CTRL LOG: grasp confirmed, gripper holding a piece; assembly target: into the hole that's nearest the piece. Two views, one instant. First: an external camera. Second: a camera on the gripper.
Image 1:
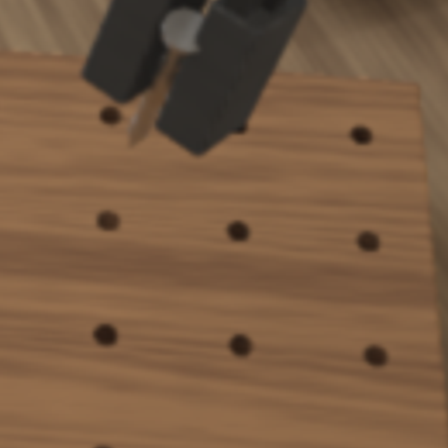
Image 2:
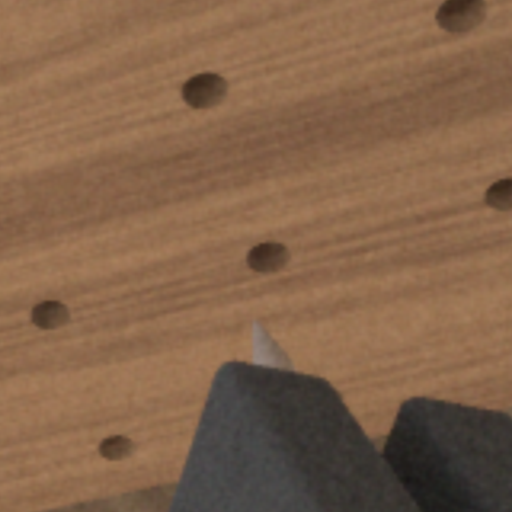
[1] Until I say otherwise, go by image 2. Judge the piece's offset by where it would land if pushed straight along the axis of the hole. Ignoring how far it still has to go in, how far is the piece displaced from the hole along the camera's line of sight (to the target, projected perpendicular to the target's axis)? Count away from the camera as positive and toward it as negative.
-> +3 mm
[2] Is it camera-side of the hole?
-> No.
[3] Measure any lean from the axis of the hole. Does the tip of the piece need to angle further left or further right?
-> Further right
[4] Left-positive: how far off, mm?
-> -1 mm
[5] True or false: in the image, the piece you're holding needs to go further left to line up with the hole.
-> True
